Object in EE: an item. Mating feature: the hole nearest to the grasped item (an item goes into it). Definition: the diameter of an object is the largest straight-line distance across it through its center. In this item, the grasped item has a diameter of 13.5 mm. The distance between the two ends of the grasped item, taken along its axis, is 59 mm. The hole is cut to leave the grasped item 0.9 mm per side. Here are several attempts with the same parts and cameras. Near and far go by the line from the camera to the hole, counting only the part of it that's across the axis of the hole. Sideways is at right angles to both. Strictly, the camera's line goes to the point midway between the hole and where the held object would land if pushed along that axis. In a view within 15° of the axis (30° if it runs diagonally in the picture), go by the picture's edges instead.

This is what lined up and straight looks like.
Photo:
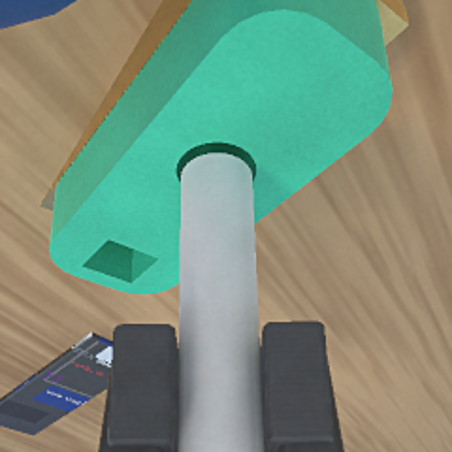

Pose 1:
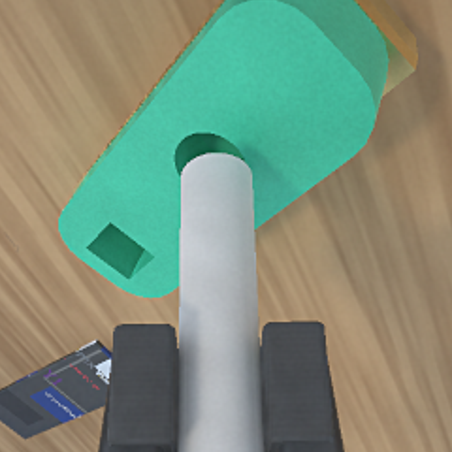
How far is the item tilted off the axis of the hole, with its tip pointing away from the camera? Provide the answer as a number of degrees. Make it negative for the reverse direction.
-5
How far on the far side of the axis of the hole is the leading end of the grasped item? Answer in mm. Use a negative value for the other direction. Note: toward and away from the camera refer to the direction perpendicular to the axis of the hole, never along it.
-4
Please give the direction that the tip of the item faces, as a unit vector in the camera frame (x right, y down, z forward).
[-0.01, -0.92, 0.39]
